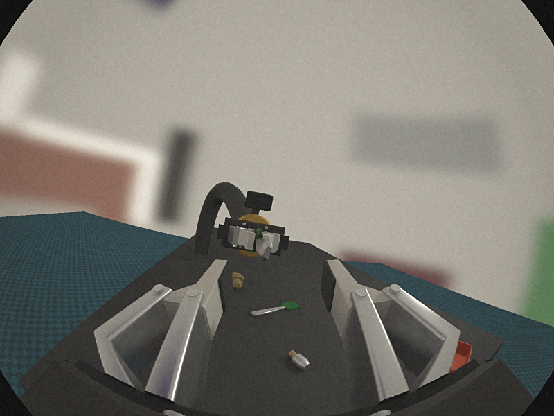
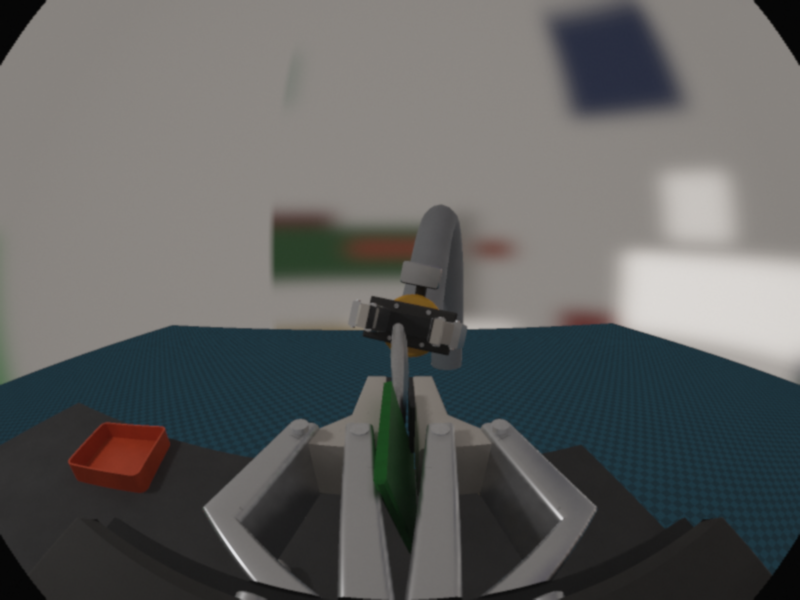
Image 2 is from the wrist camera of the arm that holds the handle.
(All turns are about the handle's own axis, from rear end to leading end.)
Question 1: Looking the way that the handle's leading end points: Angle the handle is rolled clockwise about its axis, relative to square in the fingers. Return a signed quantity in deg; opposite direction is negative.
-14
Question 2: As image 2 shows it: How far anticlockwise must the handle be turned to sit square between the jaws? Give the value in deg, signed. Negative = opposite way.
-14
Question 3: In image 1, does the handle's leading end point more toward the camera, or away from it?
toward
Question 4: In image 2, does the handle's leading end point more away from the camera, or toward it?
away
